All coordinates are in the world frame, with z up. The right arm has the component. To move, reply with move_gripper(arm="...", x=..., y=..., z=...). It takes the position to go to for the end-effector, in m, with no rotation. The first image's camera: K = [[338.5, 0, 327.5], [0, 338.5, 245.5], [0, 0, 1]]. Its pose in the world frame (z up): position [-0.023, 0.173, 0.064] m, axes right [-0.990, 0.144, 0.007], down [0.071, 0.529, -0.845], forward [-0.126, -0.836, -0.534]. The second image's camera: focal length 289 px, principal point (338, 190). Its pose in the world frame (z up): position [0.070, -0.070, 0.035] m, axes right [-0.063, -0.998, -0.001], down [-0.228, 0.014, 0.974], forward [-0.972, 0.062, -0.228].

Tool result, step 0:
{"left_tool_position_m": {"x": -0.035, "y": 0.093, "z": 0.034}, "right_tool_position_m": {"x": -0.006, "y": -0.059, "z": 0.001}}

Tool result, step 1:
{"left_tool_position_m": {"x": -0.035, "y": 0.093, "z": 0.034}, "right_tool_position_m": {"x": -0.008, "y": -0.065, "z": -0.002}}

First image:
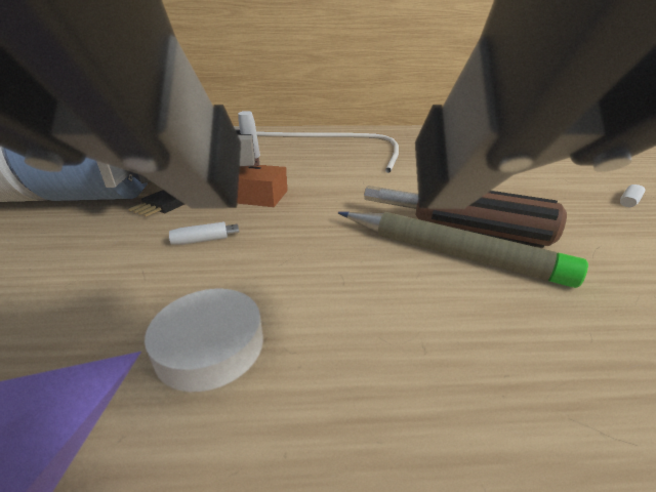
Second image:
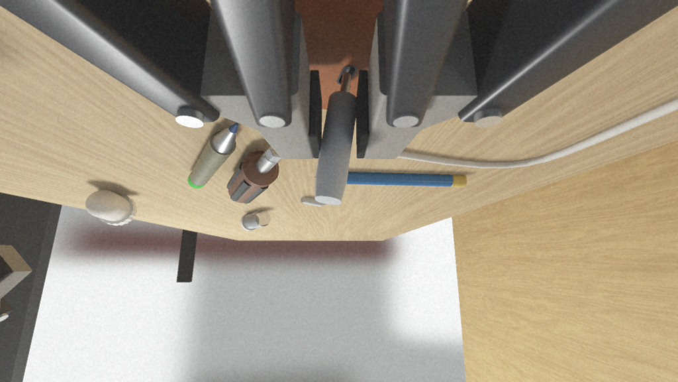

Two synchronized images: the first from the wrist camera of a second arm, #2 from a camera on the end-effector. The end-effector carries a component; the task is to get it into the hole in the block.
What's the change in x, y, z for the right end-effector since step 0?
{"x": -0.002, "y": -0.006, "z": -0.003}
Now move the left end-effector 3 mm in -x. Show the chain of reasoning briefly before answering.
Now at {"x": -0.035, "y": 0.093, "z": 0.034}
Move by {"x": -0.003, "y": 0.000, "z": 0.000}
x: -0.035 - 0.003 = -0.038
y: 0.093 + 0.000 = 0.093
z: 0.034 + 0.000 = 0.034
Answer: move_gripper(arm="left", x=-0.038, y=0.093, z=0.034)
